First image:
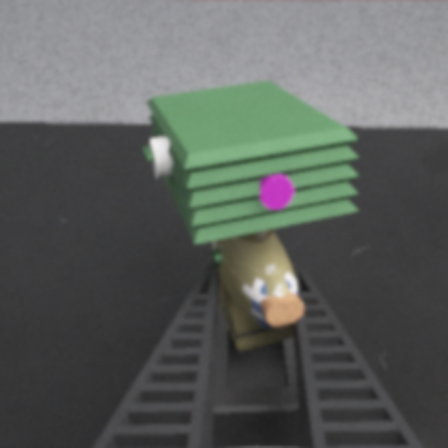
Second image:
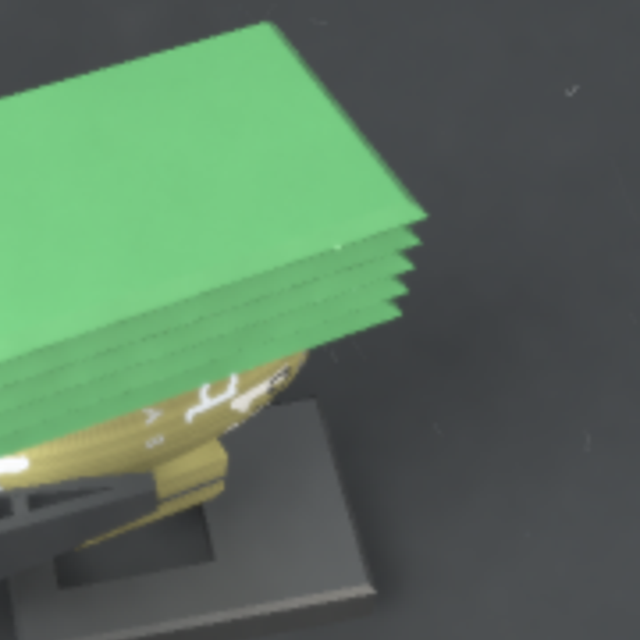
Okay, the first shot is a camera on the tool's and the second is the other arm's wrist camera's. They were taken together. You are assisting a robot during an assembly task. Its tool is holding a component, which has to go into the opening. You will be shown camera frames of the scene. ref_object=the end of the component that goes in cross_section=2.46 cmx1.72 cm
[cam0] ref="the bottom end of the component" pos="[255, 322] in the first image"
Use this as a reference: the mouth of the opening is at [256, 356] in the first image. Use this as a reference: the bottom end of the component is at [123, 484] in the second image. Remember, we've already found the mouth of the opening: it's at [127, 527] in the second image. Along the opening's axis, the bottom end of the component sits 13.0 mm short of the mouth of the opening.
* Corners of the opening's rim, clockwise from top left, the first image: [227, 330], [282, 328], [288, 386], [226, 388]
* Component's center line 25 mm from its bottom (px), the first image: [248, 245]
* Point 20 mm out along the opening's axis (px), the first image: [255, 303]
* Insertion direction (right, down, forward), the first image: [0.01, 0.87, 0.49]
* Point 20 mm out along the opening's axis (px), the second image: [120, 460]
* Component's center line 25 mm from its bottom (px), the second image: [126, 378]
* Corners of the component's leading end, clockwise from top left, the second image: [35, 471], [166, 424], [211, 498], [77, 549]
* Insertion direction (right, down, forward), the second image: [0.04, 0.48, 0.88]
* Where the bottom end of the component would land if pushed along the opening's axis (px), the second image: [128, 527]
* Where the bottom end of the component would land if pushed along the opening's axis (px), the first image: [255, 356]
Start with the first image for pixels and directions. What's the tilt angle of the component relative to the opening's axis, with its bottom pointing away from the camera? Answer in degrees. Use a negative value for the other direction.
-5
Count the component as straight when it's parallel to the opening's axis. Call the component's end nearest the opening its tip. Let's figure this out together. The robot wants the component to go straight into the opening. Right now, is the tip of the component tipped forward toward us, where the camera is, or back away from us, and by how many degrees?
Forward toward us, 5 degrees.
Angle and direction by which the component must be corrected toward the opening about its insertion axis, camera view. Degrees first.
15° clockwise
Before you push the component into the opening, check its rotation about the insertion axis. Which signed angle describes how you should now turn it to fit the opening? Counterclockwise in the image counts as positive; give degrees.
-15°
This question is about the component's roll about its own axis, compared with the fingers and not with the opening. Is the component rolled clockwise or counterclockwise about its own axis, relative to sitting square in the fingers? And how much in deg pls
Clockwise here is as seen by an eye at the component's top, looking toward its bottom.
16° counterclockwise
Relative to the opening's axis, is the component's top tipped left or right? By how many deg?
4° left
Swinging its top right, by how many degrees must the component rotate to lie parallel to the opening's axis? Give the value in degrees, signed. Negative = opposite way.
+4
